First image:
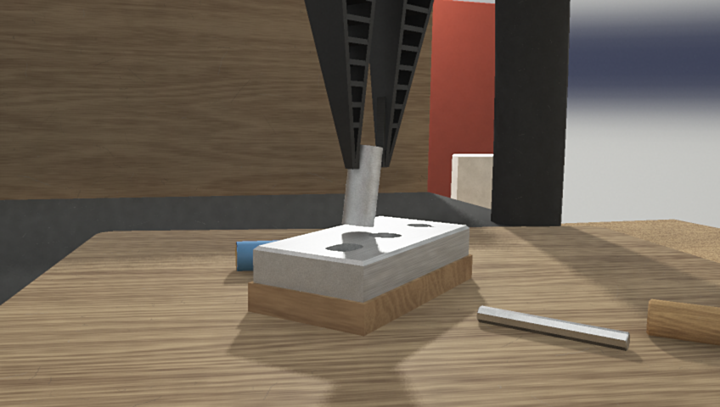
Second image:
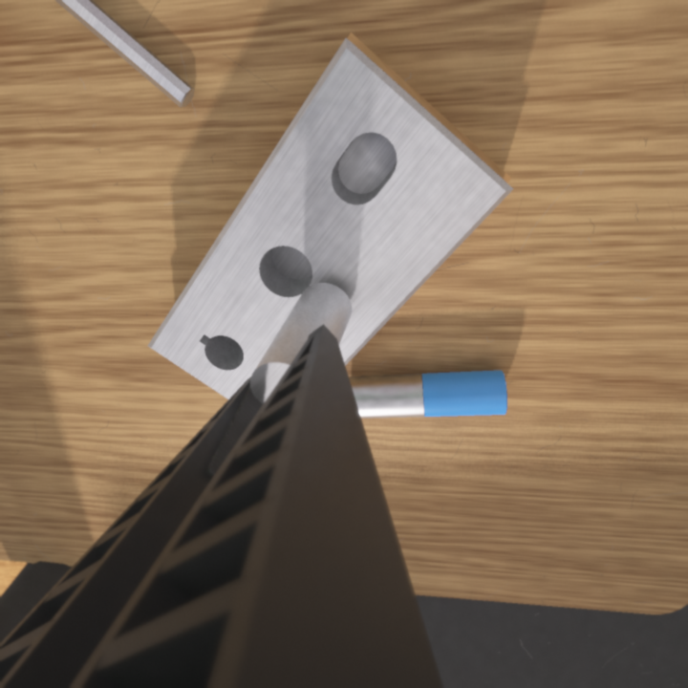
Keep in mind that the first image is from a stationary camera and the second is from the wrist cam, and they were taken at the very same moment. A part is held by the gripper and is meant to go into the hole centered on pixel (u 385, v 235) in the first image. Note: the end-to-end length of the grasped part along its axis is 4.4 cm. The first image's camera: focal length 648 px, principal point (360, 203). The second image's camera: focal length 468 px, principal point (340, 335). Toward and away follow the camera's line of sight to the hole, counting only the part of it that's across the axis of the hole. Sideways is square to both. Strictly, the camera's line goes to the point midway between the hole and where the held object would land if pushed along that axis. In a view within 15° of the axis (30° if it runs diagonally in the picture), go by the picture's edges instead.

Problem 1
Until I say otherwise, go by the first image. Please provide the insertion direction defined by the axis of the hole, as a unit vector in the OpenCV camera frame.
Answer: [-0.02, 0.99, 0.13]
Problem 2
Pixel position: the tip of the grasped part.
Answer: (357, 225)
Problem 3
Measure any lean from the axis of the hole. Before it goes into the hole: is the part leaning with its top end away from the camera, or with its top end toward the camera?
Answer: away
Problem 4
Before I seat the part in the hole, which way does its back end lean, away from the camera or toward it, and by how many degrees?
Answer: Away from the camera, by 6 degrees.
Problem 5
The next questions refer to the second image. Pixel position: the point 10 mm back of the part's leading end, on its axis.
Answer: (317, 322)
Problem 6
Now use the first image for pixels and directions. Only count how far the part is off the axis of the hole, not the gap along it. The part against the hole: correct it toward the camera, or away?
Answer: toward the camera
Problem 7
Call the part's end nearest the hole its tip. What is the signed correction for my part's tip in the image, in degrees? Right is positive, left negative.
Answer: 5°
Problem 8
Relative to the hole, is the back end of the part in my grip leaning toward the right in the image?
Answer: Yes
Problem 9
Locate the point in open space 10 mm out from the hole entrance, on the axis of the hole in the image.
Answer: (385, 216)
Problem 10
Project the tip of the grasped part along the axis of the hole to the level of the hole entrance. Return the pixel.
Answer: (357, 232)
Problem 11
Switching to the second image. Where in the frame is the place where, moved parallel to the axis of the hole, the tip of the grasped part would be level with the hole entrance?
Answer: (327, 302)
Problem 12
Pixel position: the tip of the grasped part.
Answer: (325, 306)
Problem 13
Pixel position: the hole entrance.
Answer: (285, 272)
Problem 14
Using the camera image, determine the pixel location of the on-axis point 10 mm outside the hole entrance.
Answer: (278, 283)
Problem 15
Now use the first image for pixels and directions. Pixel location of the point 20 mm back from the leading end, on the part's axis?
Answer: (361, 189)
